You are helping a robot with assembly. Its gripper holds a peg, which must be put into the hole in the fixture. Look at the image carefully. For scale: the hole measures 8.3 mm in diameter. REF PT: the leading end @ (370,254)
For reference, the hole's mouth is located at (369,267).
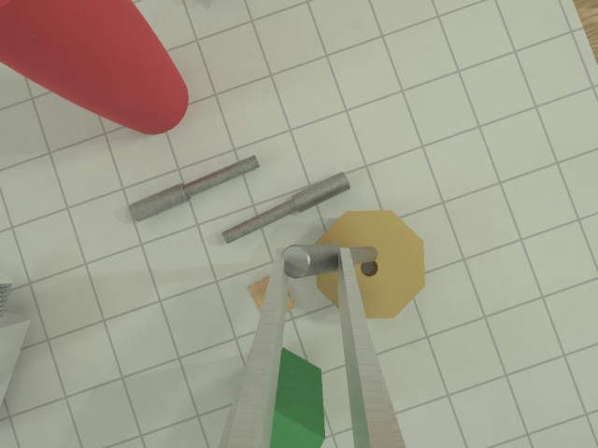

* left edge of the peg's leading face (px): (363,253)
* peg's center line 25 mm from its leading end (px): (350,256)
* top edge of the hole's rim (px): (369,259)
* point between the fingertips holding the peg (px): (313,264)
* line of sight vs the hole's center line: 9 deg
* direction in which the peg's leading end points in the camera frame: [0.46, 0.04, 0.88]
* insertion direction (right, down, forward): [0.02, 0.04, 1.00]
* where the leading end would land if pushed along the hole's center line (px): (368,253)

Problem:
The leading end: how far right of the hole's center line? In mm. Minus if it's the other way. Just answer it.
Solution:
-0.3

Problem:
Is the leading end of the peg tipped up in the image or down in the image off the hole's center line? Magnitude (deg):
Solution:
0 deg

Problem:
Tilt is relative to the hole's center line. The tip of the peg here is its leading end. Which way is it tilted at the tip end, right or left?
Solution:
right

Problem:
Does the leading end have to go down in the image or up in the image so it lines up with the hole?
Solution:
down

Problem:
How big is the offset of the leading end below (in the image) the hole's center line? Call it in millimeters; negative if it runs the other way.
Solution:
-6.8
